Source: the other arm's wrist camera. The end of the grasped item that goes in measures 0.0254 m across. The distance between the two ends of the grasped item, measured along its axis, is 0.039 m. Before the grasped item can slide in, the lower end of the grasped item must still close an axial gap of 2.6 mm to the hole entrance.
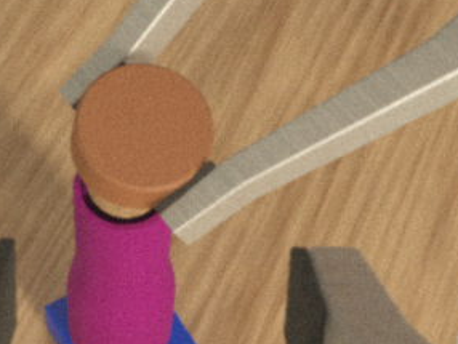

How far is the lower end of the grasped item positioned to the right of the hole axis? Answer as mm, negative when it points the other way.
0.0
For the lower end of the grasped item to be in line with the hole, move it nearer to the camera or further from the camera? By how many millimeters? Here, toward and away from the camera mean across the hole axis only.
0.0 mm
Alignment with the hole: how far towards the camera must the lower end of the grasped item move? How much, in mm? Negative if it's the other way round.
0.0
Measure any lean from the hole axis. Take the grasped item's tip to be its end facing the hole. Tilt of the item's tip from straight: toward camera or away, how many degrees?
Away, 11°
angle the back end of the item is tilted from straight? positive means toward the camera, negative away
+11°
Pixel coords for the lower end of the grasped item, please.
(124, 181)
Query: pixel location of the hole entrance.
(124, 186)
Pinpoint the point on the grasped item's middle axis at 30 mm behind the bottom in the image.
(139, 139)
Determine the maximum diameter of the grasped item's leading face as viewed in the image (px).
75 px
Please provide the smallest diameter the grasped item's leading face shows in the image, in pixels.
69 px
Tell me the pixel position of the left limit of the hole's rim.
(80, 185)
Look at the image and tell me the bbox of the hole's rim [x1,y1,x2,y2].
[80, 150, 168, 224]
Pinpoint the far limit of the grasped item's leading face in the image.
(126, 147)
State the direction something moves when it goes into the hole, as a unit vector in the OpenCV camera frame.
[0.03, 0.51, 0.86]
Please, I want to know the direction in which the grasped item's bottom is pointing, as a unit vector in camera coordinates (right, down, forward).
[-0.09, 0.33, 0.94]
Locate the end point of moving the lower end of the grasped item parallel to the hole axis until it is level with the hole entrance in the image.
(124, 186)
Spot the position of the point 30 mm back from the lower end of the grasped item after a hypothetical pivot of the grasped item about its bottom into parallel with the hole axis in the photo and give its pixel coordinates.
(126, 119)
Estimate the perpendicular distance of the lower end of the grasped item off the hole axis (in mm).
0.1 mm
